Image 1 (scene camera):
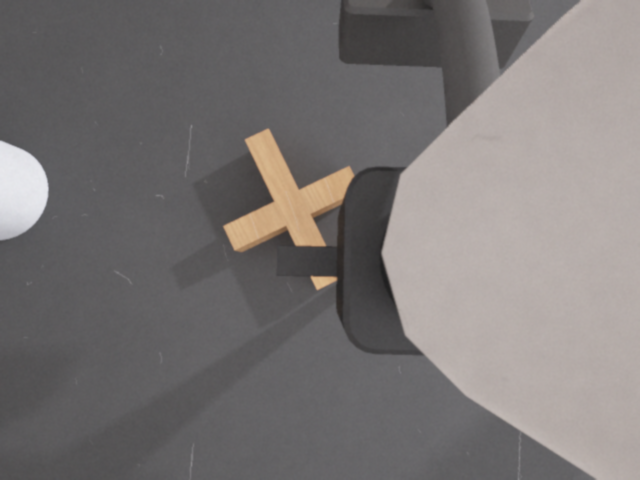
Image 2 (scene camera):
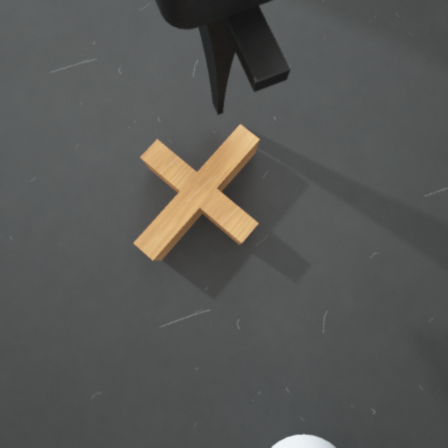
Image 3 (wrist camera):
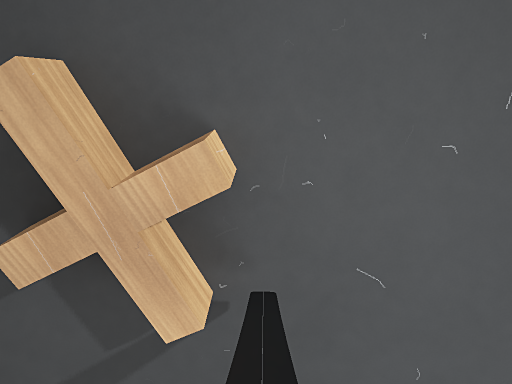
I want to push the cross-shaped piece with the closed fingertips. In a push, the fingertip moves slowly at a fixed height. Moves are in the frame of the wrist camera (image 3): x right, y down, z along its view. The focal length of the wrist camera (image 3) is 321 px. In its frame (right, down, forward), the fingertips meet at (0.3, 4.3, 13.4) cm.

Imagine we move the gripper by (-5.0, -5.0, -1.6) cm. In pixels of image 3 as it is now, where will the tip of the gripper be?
(128, 173)

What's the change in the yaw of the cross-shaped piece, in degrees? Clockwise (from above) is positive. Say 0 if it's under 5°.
-21

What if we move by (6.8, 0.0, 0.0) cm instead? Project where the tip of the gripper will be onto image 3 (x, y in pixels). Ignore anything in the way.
(426, 295)

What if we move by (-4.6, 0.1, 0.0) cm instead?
(152, 298)

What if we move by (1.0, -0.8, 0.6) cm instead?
(285, 272)
